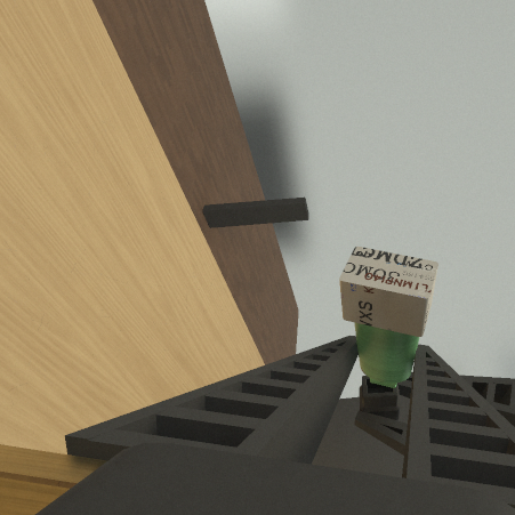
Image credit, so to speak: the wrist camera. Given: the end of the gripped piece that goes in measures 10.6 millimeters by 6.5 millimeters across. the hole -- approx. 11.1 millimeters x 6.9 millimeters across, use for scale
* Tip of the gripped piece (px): x=384, y=379
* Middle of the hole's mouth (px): x=379, y=385
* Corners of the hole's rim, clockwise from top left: x=366, y=378, x=391, y=377, x=393, y=391, x=367, y=393
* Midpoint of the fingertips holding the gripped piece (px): x=387, y=347
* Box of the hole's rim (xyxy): [366, 377, 393, 393]
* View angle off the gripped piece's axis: 33°
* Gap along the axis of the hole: 9.4 mm
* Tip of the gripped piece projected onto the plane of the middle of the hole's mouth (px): x=384, y=390
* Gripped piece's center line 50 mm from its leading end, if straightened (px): x=388, y=296
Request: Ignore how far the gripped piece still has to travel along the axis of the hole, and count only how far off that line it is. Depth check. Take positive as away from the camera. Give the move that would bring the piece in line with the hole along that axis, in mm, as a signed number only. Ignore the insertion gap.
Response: +2.4
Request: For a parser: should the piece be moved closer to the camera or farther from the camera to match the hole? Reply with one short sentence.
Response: It should be moved farther from the camera.
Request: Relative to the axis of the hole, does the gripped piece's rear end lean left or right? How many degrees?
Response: 0°
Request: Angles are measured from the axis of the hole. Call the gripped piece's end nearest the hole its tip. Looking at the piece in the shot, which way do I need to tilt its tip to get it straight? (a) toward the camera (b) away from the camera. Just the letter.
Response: b
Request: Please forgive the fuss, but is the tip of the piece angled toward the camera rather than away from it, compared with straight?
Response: Yes
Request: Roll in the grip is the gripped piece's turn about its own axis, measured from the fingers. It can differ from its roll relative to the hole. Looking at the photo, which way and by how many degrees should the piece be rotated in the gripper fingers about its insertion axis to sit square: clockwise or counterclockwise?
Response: counterclockwise, 7°
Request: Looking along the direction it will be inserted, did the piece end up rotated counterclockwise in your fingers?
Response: No
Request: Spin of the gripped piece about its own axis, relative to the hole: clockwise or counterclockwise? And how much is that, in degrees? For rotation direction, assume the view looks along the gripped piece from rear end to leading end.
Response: Clockwise, 19°
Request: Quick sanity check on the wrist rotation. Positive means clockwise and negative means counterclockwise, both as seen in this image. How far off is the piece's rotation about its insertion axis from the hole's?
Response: 19°
